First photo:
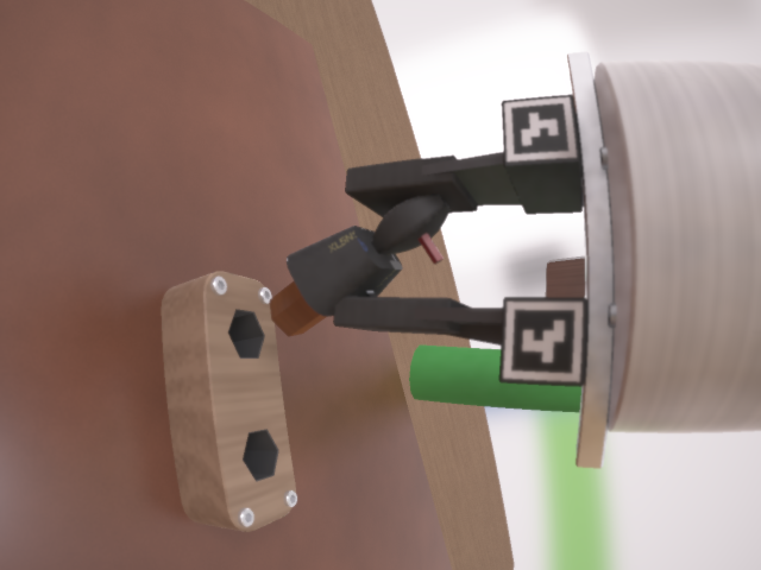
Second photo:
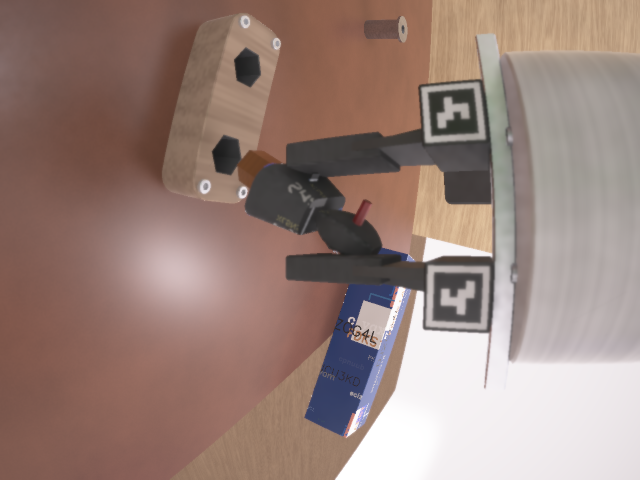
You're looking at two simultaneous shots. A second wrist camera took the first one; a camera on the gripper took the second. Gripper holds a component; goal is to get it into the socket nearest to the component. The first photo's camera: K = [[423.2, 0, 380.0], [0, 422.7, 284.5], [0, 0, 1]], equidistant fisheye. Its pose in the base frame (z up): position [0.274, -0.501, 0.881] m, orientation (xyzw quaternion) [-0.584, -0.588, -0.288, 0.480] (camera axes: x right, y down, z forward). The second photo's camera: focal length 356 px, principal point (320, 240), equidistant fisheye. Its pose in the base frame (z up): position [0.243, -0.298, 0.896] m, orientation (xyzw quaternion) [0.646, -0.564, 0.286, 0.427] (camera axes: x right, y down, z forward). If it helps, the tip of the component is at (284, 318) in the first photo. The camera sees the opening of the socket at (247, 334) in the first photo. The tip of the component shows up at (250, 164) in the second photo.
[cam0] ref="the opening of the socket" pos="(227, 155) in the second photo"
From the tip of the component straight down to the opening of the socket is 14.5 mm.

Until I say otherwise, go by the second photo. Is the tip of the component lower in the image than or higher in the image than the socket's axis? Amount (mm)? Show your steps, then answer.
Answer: Tip at (250, 164), socket at (227, 155)
Gap along the axis ≈ 14.5 mm
Pushed straight in, it lands at (223, 161)
Its miss has a component of 6.3 px down in the image
Scale that way ≈ 2.47 px/mm
Offset = 6.3 / 2.47 = 2.6 mm
=> 2.6 mm lower
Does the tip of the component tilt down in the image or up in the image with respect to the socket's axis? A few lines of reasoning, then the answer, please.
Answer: Tip at (250, 164)
50 mm back along its center line: (355, 237)
If it were straight, that would be at (373, 184)
The difference has a component of 55.8 px down in the image
At about 3.23 px/mm, that's 55.8 / 3.23 = 17.3 mm
Its back end leans asin(17.3 / 50) = 20° that way, so its tip points up in the image
=> up
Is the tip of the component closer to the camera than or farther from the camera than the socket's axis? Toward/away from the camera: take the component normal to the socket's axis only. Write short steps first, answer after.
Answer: The second photo: tip at (250, 164), socket at (227, 155)
The first photo: tip at (284, 318), socket at (247, 334)
Let g be the gap along the axis, d the offset away from the second photo's camera, and s the offset downward in the second photo
s ≈ 2.6 mm
In the second photo it looks 9.0 mm out along the axis: 0.7 g + 0.71 d - 0.01 s = 9.0
In the first photo it looks 12.2 mm out along the axis: 0.75 g - 0.65 d + 0.07 s = 12.2
Solving: g = 14.6 mm, d = -1.7 mm
=> closer
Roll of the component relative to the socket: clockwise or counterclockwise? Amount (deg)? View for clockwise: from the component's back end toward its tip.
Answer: 10° counterclockwise
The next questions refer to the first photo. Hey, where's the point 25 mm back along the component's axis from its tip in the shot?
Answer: (347, 272)
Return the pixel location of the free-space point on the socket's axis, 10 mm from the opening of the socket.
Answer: (271, 329)
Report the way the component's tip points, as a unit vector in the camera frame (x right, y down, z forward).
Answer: [-0.78, 0.54, 0.30]
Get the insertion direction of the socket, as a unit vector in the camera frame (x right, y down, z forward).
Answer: [-0.90, 0.22, 0.37]
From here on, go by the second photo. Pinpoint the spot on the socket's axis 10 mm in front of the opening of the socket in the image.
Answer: (245, 157)
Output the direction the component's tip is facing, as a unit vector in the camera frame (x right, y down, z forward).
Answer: [-0.75, -0.55, 0.37]
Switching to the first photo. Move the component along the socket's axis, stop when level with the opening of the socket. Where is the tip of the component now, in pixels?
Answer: (249, 326)
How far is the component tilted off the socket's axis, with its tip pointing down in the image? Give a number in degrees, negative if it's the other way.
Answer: 20
